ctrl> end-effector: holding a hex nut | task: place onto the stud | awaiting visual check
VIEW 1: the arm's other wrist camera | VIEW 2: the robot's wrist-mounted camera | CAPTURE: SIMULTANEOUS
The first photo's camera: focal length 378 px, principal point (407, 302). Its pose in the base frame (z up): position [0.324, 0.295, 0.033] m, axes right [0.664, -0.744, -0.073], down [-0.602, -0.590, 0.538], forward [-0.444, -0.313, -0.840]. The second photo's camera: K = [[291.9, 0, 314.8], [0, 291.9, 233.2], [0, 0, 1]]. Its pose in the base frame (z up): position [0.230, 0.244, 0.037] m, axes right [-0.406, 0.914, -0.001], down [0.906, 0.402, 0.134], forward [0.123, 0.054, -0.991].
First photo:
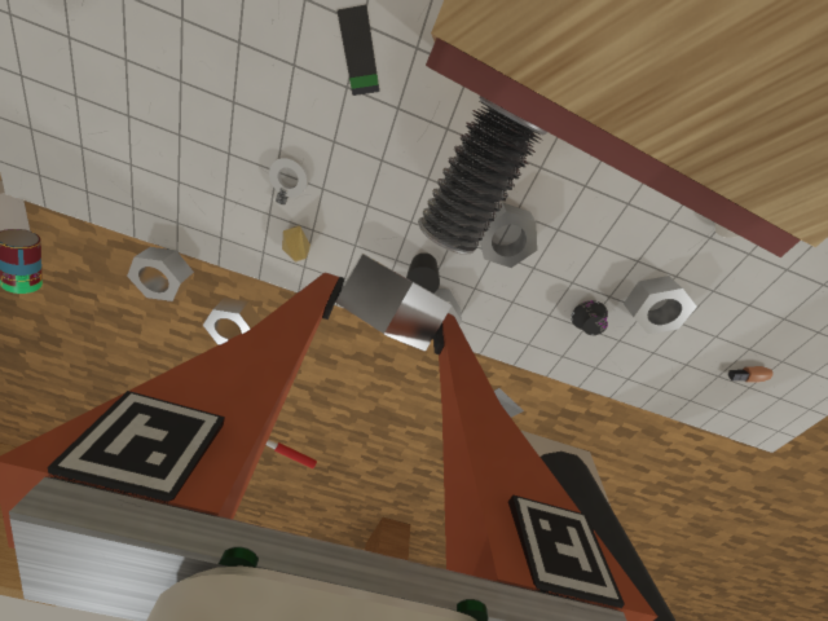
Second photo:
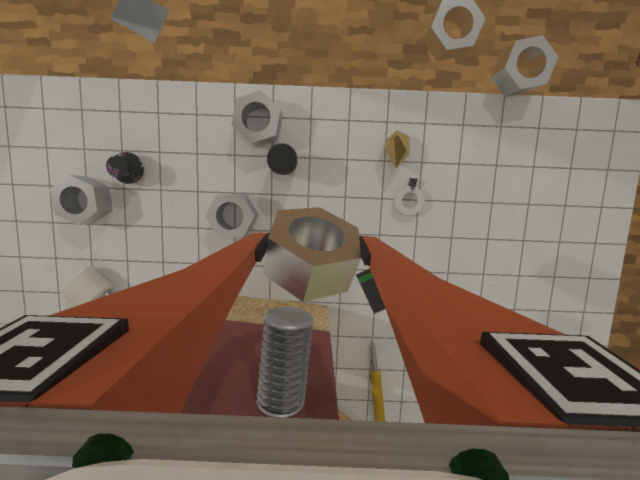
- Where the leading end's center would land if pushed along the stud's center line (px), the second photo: (302, 314)
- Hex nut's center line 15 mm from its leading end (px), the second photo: (314, 242)
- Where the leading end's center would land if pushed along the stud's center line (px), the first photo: (431, 226)
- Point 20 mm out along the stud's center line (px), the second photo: (293, 274)
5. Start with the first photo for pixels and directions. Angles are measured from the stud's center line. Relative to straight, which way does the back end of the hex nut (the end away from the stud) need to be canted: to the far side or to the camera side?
Far side
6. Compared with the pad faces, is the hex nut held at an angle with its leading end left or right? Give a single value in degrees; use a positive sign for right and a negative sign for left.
11
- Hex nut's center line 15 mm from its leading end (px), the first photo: (386, 309)
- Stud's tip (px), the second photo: (289, 315)
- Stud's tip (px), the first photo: (446, 236)
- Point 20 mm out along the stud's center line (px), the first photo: (422, 280)
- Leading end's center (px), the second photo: (307, 266)
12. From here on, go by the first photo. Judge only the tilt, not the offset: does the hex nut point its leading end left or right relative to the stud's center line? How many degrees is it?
2 degrees right
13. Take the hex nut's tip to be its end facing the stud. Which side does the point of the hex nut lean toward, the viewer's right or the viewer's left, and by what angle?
The viewer's right, 2°
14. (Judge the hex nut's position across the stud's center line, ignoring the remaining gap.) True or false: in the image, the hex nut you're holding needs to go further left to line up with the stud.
False
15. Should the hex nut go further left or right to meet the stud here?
right
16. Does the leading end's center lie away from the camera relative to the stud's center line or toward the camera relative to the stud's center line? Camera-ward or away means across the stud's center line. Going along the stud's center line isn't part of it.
Away
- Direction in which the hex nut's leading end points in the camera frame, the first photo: [0.50, -0.87, -0.05]
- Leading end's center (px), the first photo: (404, 277)
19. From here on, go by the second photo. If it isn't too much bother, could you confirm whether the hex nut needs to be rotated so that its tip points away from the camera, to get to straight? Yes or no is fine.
No
